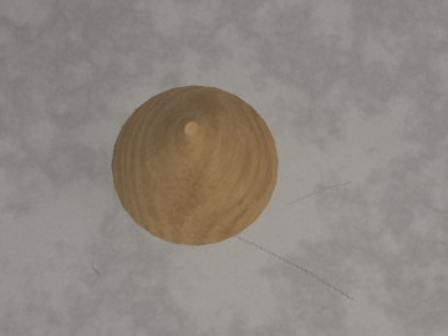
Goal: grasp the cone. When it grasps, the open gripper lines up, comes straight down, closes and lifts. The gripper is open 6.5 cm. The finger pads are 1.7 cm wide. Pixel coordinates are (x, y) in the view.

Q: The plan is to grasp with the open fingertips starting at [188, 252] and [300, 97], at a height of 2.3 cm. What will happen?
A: A finger catches its edge, and pushes it aside.
